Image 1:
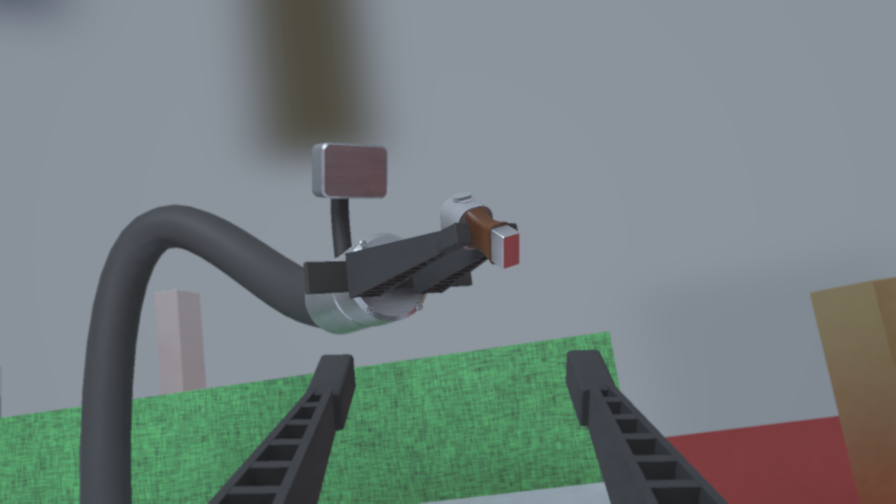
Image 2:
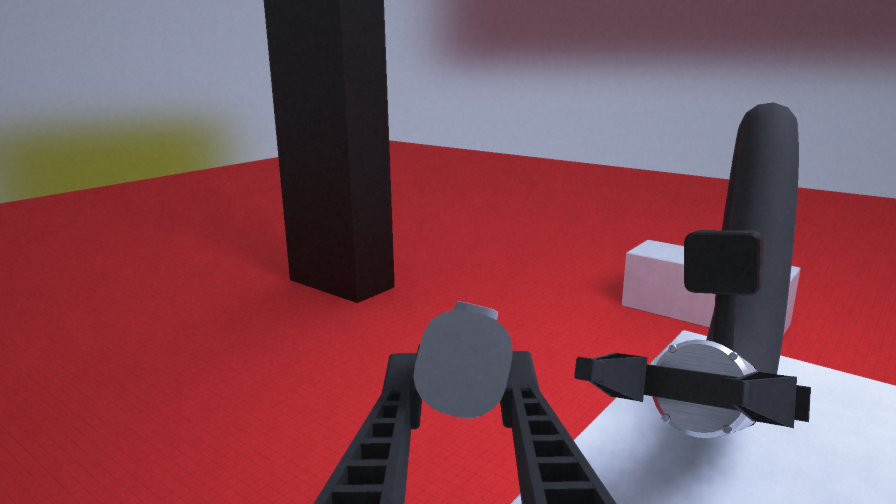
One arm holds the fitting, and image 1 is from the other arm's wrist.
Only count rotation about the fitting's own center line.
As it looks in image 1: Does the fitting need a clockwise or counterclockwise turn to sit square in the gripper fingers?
Clockwise
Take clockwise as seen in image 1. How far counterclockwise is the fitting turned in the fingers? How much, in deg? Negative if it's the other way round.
15
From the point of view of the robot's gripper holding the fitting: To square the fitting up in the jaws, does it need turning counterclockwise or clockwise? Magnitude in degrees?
Counterclockwise, 15°
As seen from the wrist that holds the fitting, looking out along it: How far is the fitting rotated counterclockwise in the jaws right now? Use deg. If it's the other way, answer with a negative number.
-15
